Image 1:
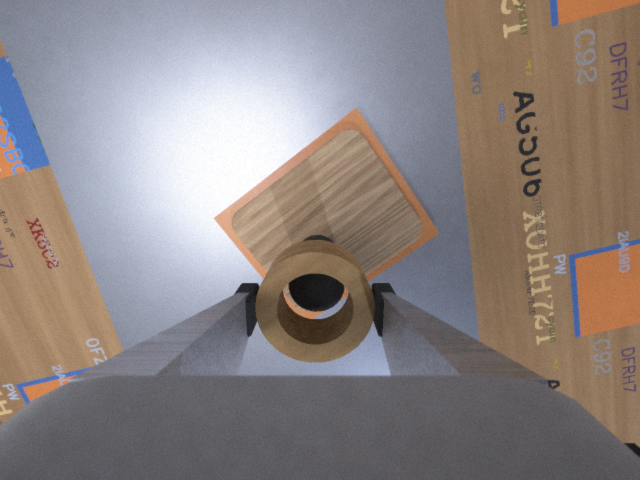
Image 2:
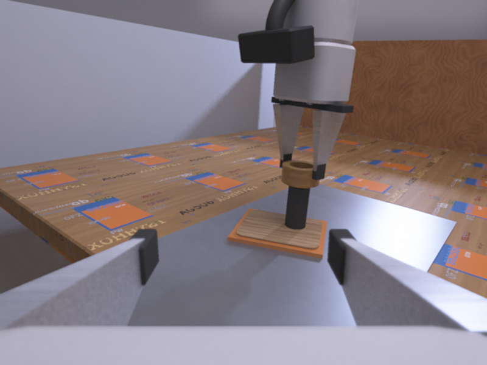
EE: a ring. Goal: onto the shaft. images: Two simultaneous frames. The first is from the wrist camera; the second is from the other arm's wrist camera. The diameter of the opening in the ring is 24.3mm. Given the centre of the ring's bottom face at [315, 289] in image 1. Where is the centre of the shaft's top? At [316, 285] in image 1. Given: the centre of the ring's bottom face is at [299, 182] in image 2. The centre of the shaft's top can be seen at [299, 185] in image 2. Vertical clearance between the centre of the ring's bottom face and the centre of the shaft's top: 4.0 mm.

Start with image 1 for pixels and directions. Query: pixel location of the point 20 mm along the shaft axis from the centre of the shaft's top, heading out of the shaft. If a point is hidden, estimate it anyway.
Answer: [315, 308]
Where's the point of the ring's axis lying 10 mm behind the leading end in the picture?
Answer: [315, 300]
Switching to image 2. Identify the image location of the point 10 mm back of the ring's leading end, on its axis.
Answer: [301, 172]
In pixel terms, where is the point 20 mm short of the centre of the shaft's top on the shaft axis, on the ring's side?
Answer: [301, 166]
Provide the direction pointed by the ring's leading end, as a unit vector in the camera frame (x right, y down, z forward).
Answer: [-0.06, 0.95, 0.31]
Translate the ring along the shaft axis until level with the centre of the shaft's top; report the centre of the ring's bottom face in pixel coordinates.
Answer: [299, 185]
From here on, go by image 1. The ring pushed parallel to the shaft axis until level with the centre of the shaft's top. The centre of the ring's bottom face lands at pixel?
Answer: [316, 285]
